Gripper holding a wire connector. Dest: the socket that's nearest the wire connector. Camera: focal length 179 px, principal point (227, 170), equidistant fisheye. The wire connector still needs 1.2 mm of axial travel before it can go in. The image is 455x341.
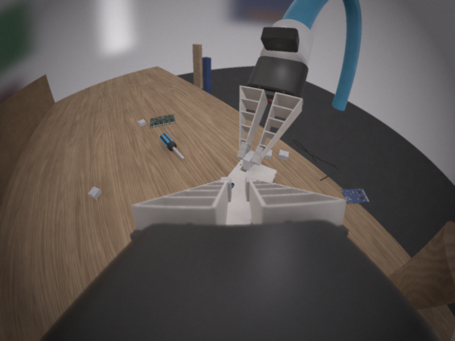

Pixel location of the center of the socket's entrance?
(245, 166)

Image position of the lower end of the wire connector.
(249, 165)

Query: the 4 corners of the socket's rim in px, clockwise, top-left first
(245, 161), (251, 163), (245, 172), (239, 169)

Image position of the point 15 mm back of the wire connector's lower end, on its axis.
(249, 157)

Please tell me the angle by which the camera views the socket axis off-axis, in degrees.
47°

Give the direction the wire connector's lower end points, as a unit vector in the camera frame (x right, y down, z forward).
[0.04, 0.70, 0.71]

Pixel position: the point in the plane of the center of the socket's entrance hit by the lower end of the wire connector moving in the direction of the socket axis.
(249, 166)

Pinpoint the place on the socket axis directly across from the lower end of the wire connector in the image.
(245, 166)

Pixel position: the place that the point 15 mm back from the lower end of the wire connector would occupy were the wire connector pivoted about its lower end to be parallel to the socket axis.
(250, 156)

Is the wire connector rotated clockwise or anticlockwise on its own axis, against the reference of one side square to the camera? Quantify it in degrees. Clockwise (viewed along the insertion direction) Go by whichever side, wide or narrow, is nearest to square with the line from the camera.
clockwise, 26°

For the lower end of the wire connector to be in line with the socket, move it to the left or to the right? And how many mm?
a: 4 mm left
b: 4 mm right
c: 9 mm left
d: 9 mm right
a

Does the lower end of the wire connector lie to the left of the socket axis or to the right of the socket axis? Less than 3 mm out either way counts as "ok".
right

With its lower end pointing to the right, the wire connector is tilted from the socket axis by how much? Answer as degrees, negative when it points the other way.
4

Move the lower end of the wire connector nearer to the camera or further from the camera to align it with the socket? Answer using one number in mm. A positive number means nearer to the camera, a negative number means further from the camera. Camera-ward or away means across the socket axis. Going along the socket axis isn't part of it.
2
